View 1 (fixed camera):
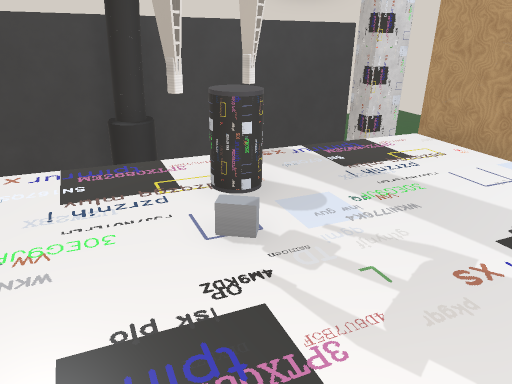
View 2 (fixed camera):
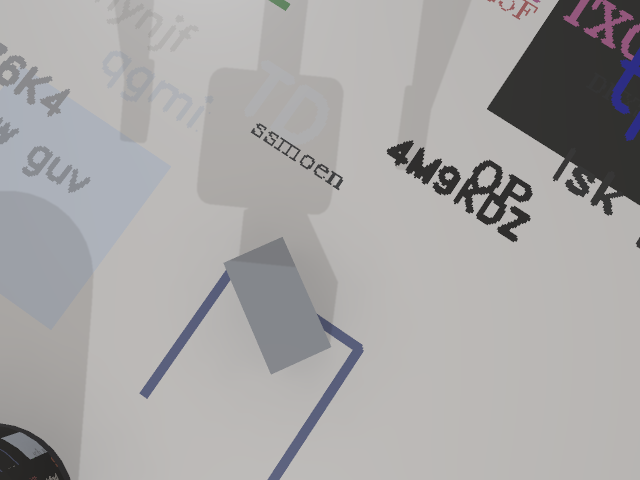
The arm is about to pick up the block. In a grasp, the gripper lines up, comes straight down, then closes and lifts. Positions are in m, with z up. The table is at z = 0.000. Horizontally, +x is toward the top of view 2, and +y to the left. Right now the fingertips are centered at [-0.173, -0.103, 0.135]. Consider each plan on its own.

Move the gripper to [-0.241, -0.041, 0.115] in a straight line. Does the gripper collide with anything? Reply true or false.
true

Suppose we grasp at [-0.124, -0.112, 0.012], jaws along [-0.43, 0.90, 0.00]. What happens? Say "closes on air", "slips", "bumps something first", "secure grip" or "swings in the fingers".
secure grip

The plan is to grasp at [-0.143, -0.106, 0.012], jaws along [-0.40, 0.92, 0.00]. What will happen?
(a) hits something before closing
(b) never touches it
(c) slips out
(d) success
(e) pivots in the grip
d

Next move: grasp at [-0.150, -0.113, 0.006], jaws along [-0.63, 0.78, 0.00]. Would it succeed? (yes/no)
yes

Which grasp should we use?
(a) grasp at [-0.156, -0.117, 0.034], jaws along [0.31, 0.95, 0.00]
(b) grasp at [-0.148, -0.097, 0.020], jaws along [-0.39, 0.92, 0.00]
(b)

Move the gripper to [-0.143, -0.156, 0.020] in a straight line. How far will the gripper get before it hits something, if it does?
About 0.117 m

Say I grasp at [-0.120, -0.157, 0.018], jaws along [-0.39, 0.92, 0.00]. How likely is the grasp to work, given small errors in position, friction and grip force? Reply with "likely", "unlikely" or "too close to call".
unlikely

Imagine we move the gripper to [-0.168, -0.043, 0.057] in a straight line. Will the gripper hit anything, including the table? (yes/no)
no

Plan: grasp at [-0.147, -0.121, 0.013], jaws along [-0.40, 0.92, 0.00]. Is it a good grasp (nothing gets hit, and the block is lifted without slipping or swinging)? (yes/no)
yes

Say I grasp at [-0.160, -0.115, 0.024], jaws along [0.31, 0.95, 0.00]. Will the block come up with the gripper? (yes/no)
no

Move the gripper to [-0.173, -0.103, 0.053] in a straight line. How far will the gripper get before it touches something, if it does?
All the way

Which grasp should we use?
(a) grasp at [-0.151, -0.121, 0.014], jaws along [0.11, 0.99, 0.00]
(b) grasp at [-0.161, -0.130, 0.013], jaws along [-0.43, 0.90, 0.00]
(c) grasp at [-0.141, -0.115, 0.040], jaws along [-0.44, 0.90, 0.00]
(a)
